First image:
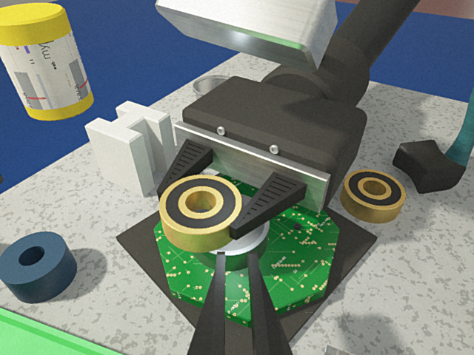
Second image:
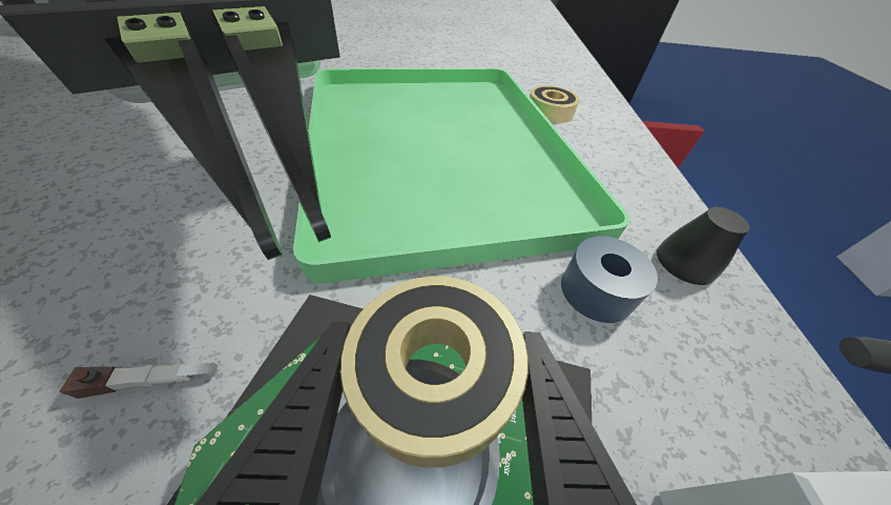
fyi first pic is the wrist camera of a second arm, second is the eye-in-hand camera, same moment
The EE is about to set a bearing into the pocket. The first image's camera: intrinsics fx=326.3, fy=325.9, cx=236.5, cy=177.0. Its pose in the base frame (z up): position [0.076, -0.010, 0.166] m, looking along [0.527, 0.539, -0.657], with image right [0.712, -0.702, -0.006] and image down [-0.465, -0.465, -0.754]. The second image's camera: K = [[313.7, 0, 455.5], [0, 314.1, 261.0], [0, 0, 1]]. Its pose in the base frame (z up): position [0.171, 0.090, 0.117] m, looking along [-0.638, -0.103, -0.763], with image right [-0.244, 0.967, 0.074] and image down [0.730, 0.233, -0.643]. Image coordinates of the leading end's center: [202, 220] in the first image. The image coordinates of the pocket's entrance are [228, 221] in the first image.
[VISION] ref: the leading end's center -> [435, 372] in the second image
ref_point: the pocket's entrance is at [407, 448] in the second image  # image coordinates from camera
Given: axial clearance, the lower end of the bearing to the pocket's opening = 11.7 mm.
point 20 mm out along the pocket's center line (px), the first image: [227, 195]
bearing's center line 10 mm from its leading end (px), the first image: [201, 206]
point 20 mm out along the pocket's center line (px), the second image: [403, 429]
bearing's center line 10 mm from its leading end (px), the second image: [435, 356]
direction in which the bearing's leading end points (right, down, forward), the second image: [-0.05, 0.64, 0.77]
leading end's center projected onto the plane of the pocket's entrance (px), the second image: [434, 388]
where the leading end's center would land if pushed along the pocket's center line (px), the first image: [204, 234]
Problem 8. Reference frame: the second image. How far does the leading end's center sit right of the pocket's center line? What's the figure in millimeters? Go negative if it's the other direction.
6.1
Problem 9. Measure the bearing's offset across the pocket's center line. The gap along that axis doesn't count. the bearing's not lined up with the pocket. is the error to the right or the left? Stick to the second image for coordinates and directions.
to the right
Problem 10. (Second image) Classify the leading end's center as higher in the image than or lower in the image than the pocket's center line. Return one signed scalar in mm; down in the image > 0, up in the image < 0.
-14.8
